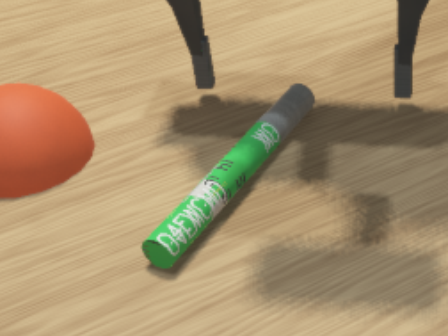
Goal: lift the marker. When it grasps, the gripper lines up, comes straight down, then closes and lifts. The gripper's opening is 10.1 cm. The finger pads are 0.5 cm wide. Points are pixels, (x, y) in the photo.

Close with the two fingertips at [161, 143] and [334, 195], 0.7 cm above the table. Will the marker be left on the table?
No.
